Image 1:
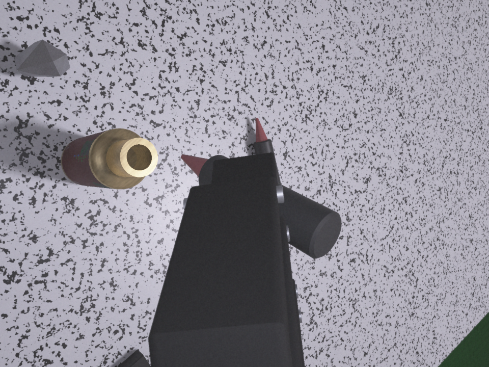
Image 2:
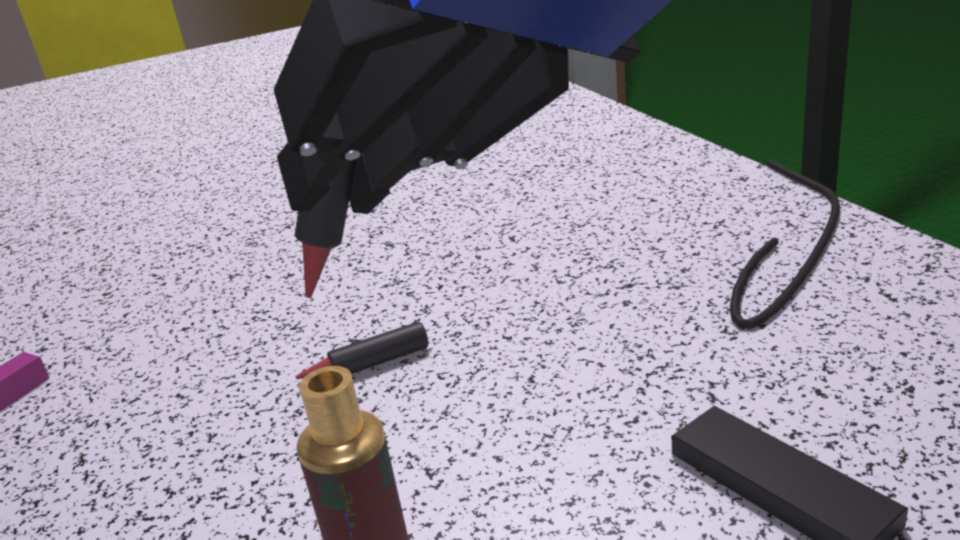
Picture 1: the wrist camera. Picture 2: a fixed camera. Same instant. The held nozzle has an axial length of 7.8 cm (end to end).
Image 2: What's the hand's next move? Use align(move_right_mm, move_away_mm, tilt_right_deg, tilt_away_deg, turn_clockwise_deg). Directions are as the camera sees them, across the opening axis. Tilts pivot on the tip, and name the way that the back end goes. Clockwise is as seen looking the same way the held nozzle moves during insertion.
align(-1.7, -7.4, -22, -8, 0)
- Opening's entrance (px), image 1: [139, 157]
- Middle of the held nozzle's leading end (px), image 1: [182, 156]
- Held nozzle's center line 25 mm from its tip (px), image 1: [220, 177]
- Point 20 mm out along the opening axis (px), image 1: [155, 156]
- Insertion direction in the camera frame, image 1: [-0.59, -0.02, 0.81]
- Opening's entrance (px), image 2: [325, 381]
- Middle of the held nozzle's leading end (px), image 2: [308, 297]
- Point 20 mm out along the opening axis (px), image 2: [313, 335]
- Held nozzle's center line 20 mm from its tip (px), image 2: [317, 243]
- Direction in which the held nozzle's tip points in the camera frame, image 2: [-0.21, 0.95, 0.25]
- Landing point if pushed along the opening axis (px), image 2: [327, 369]
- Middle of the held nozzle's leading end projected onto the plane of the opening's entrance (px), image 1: [154, 158]
